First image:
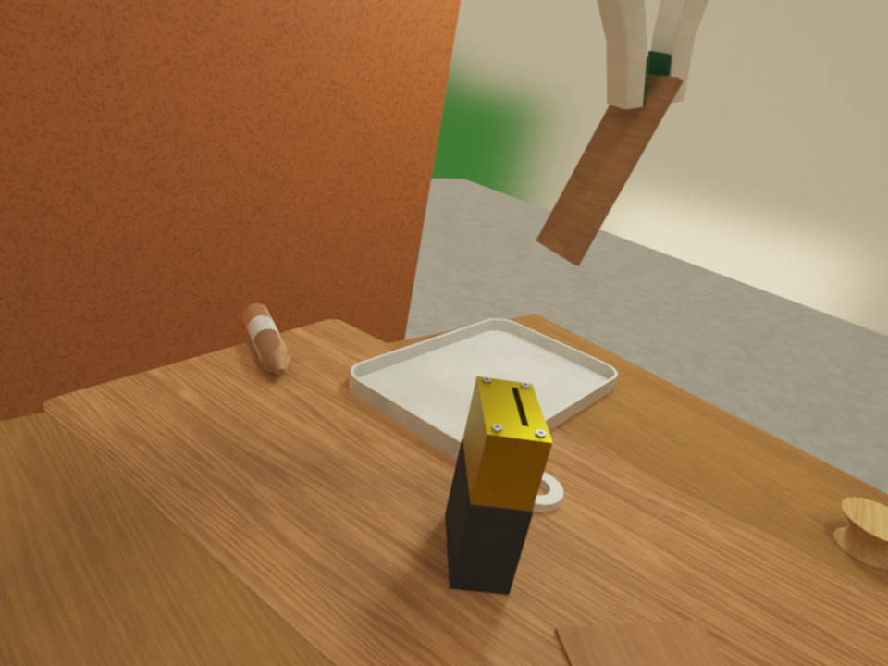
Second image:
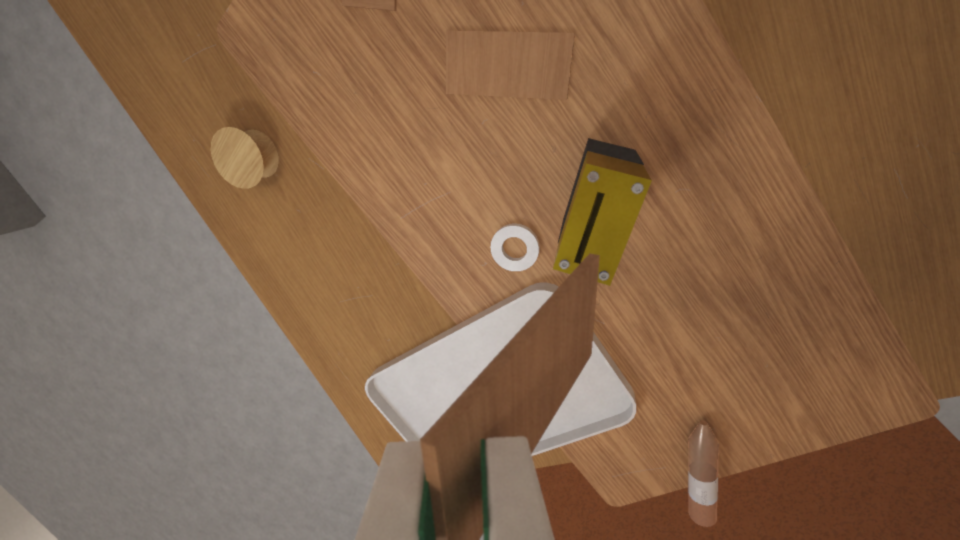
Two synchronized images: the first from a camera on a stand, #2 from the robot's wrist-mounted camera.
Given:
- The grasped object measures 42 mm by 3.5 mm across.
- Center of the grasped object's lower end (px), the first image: x=555, y=253
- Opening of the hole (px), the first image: x=519, y=405
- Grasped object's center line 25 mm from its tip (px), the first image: x=581, y=207
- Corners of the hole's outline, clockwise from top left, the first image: x=511, y=386, x=517, y=387, x=529, y=426, x=522, y=425
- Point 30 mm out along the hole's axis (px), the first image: x=532, y=357
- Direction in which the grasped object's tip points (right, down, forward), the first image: [-0.45, 0.86, 0.24]
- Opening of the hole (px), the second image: x=588, y=229
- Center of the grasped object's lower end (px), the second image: x=590, y=306
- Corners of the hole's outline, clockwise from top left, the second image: x=597, y=191, x=604, y=193, x=580, y=264, x=573, y=262
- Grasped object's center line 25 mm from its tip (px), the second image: x=564, y=343
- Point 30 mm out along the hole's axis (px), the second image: x=587, y=248
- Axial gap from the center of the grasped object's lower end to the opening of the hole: 89 mm
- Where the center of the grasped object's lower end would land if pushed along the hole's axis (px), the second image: x=592, y=229
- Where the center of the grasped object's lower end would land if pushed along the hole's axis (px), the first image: x=516, y=405

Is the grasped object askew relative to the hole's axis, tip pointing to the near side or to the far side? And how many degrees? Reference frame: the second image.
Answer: Near side, 2°

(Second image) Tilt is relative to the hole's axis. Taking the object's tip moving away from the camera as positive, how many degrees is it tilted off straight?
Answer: -2°

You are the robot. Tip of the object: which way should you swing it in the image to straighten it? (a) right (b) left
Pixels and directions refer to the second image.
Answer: b

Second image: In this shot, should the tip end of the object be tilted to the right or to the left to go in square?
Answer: It should be tilted to the left.

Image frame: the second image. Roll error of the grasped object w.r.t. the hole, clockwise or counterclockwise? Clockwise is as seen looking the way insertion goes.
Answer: Counterclockwise
